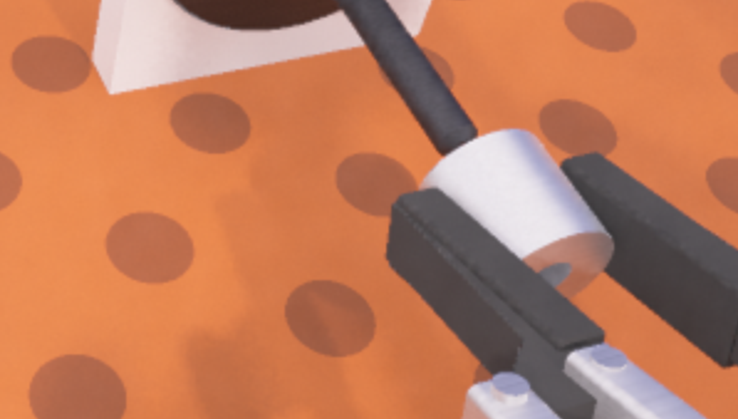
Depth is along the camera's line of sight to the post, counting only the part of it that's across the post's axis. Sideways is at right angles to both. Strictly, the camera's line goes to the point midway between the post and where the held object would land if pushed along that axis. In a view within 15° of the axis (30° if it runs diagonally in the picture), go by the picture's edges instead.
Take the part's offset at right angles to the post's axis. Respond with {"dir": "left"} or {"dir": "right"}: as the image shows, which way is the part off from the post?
{"dir": "left"}
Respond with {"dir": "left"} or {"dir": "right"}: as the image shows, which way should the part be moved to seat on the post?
{"dir": "right"}
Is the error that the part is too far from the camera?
No
